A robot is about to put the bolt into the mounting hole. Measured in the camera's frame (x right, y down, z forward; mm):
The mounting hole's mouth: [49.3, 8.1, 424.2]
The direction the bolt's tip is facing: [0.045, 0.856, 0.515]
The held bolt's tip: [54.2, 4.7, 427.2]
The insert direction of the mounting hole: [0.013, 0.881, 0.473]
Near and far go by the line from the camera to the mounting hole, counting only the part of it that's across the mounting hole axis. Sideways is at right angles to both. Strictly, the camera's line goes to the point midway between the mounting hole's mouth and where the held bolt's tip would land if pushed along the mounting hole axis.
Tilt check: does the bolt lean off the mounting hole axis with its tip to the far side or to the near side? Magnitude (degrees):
3 degrees to the far side
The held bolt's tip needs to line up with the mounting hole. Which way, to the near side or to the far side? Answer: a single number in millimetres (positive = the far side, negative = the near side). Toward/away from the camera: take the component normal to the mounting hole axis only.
-5
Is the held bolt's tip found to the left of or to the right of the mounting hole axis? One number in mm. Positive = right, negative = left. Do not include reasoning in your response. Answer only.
+4
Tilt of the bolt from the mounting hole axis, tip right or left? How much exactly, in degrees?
1 degree right
